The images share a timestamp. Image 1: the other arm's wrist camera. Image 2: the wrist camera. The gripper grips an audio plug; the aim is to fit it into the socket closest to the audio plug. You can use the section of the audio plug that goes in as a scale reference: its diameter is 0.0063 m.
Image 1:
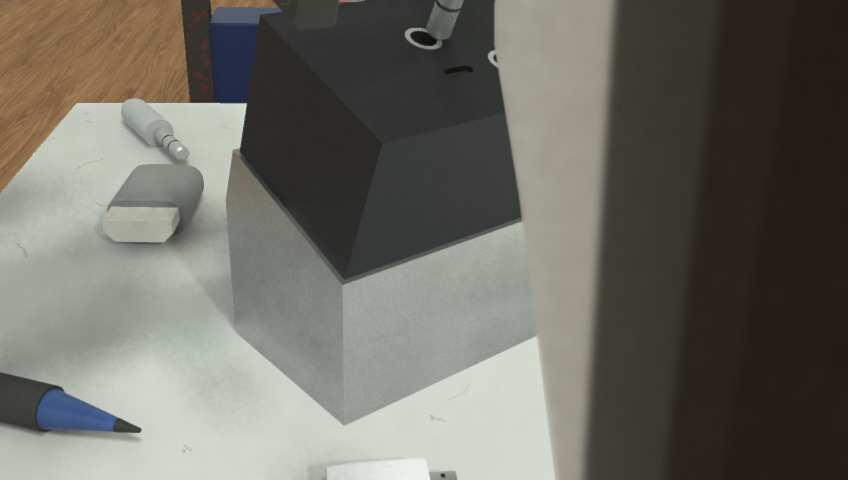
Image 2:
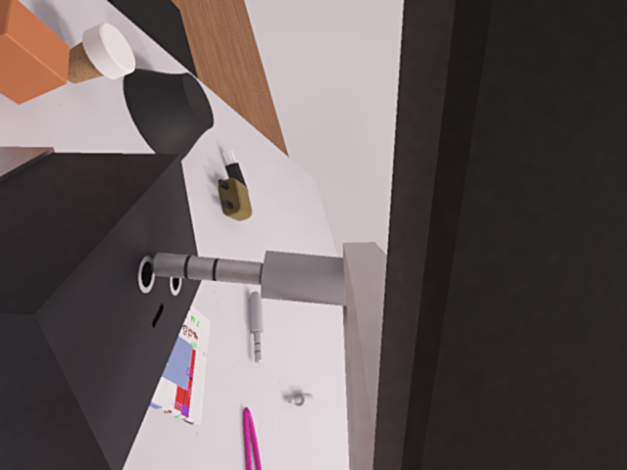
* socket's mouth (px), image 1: [423, 38]
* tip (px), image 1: [437, 34]
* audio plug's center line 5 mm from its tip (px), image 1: [443, 18]
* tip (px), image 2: [154, 263]
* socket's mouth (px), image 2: [146, 274]
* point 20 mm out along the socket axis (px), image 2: [222, 275]
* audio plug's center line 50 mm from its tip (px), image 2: [336, 280]
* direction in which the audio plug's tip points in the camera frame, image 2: [-1.00, -0.10, -0.02]
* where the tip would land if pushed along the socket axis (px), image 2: [153, 263]
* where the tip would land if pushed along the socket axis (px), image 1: [436, 35]
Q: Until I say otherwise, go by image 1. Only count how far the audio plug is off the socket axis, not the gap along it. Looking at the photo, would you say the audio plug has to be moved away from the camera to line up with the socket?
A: No
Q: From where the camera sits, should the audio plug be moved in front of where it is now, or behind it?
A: in front
